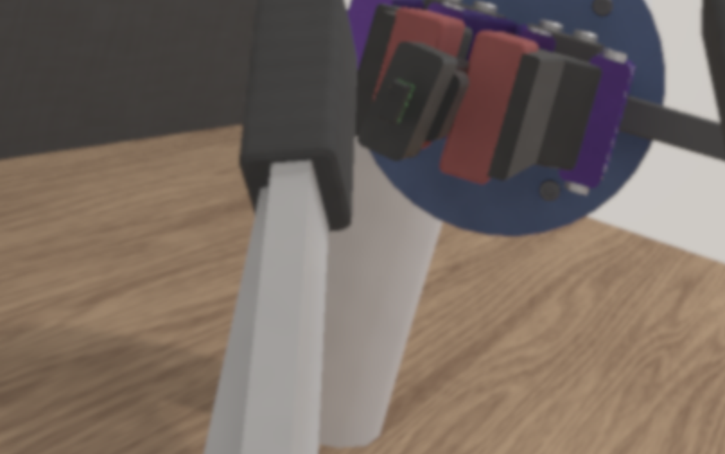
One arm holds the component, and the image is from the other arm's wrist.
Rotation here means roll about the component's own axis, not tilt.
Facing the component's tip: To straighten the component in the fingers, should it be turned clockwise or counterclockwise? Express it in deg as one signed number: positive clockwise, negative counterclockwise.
-7

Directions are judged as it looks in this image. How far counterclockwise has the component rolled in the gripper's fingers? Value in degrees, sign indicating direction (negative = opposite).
-7

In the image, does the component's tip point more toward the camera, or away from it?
Toward

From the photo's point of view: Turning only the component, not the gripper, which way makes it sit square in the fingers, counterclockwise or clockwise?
Counterclockwise
